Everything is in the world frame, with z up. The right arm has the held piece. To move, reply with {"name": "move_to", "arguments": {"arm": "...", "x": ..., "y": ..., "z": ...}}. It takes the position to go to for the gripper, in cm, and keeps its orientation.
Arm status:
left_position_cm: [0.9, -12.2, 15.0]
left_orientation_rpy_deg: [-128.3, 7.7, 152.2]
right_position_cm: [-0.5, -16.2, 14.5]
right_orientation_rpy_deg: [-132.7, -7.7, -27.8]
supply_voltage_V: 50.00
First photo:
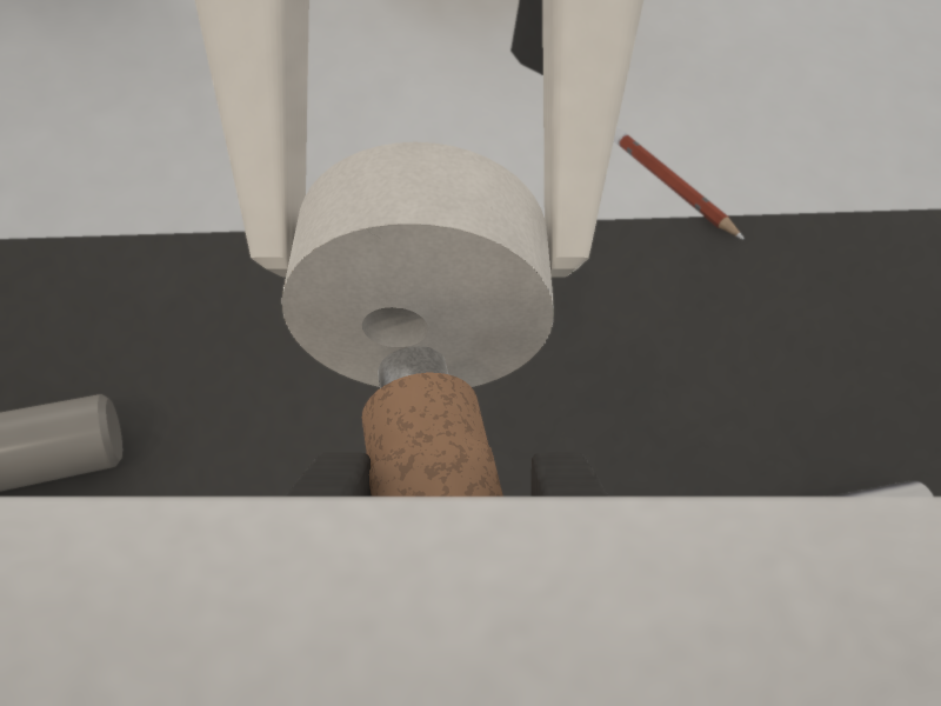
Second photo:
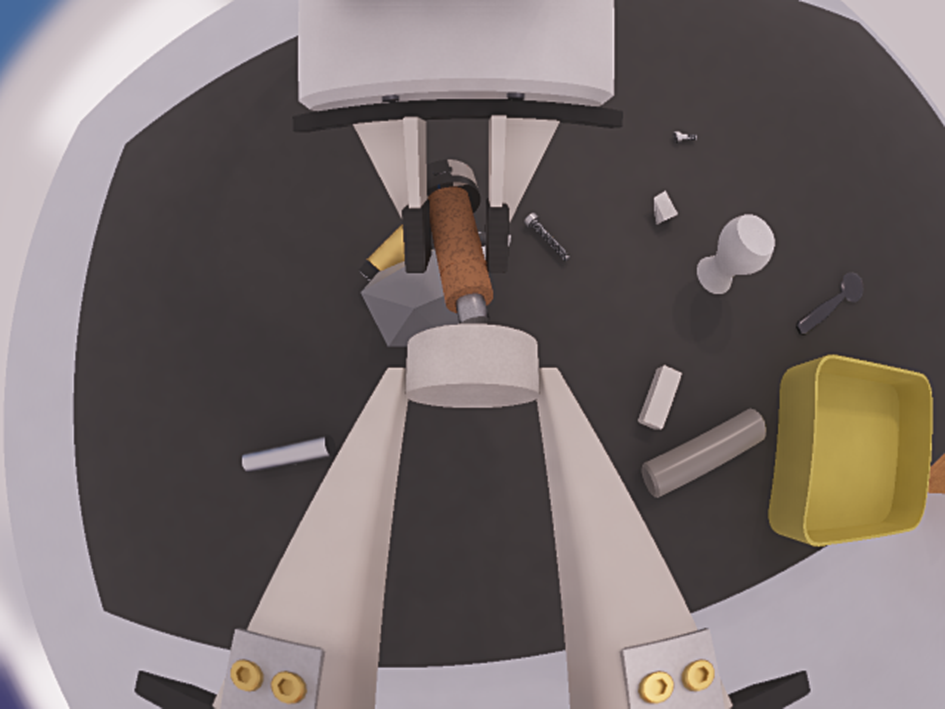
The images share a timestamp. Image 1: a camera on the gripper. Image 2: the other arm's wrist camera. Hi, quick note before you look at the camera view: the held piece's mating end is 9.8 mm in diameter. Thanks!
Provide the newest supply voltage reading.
50.00 V
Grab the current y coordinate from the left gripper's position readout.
-12.2 cm
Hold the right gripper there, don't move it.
{"name": "move_to", "arguments": {"arm": "right", "x": -0.5, "y": -16.2, "z": 14.5}}
